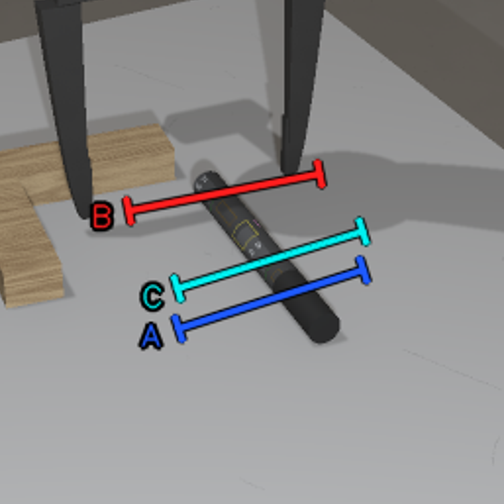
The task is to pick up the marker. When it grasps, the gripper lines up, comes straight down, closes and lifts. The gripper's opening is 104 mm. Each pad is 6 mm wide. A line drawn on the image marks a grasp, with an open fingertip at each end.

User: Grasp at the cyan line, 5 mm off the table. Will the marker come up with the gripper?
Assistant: Yes.
